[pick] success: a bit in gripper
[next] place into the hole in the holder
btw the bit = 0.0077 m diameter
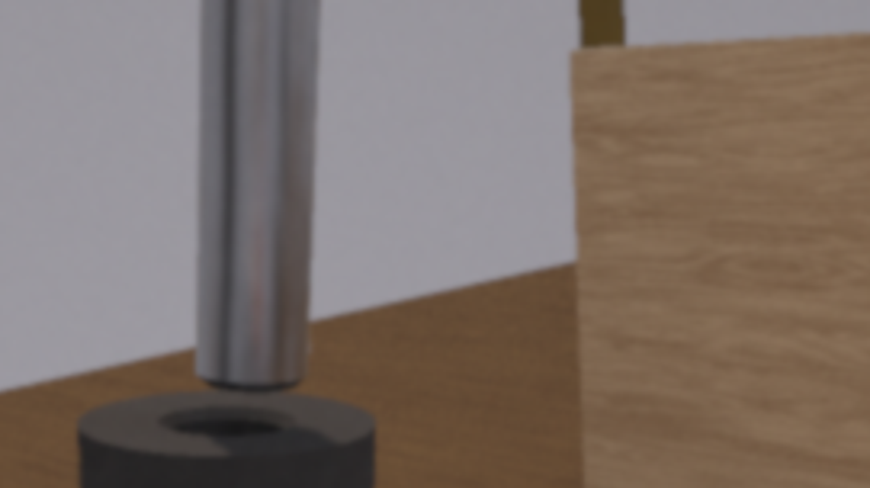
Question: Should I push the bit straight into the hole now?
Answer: No. Shift the bit 1.7 mm left and 1.9 mm away from the camera. Then push it straight in.
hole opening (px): (226, 420)
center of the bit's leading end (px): (251, 384)
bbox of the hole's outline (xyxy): [168, 408, 284, 433]
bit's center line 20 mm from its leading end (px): (258, 72)
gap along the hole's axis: 2.9 mm
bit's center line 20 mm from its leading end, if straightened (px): (251, 72)
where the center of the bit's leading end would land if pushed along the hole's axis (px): (251, 426)
